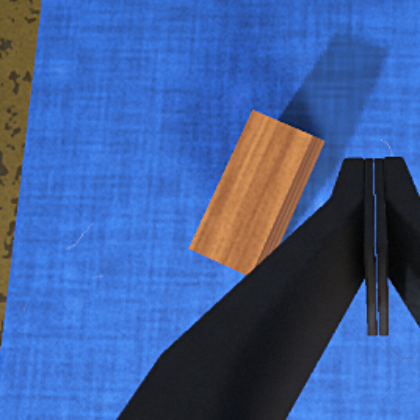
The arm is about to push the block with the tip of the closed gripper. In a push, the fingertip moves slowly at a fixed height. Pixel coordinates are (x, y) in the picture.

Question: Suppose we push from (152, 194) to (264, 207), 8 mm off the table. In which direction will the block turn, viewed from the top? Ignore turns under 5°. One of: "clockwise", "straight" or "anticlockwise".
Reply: anticlockwise
